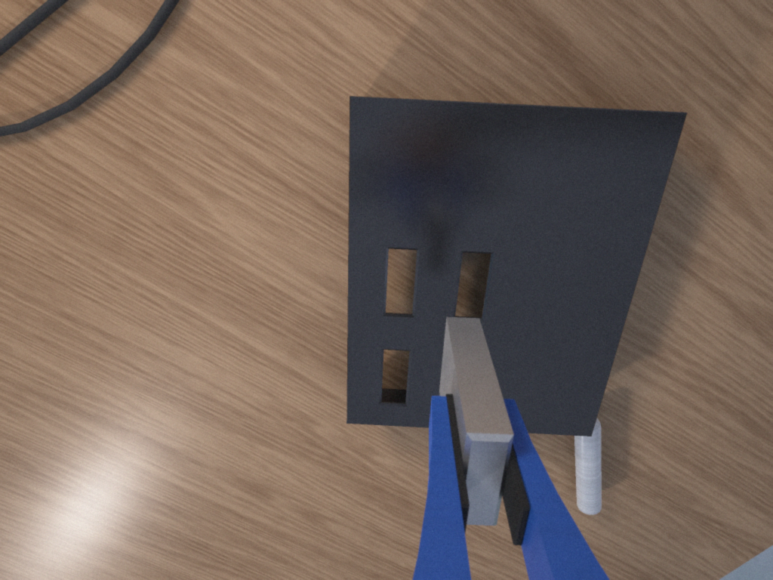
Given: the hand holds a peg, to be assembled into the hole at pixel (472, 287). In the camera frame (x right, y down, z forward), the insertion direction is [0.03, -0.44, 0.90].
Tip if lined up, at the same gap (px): (492, 352)
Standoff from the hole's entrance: 51.2 mm
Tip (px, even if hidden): (458, 354)
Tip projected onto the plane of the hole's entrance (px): (446, 289)

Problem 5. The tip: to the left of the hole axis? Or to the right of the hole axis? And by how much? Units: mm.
Left, 11.5 mm

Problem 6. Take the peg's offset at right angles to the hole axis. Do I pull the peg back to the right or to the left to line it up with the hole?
right
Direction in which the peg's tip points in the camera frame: [0.03, -0.44, 0.90]

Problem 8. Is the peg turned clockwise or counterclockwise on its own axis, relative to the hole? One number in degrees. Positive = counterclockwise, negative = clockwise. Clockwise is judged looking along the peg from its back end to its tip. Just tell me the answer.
+0.7
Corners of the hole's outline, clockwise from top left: (463, 253), (491, 254), (482, 319), (455, 317)

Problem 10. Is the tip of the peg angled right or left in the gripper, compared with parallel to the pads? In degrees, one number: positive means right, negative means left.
-0.1

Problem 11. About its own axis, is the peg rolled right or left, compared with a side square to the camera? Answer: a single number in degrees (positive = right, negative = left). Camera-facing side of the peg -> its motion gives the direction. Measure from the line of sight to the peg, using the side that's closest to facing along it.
+14.4
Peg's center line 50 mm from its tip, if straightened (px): (479, 465)
